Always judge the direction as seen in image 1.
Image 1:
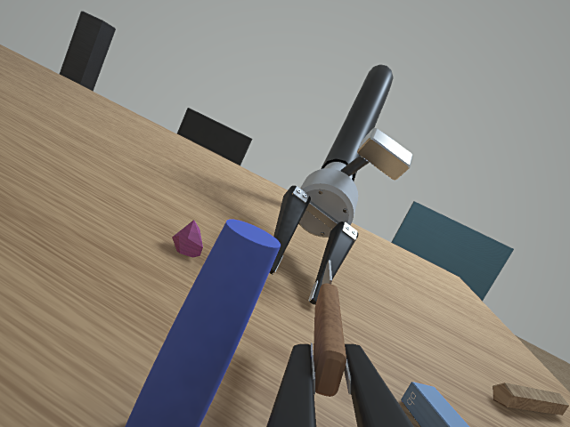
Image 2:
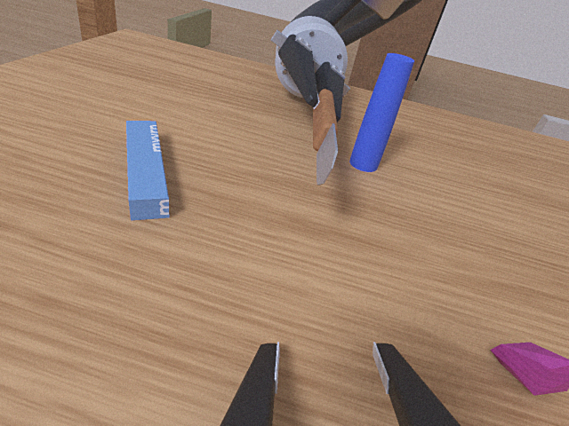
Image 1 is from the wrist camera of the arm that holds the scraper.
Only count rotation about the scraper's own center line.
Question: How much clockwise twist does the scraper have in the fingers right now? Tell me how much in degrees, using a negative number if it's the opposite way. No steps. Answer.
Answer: 14
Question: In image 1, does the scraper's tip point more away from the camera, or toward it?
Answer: Away
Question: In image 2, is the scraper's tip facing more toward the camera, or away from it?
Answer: Toward
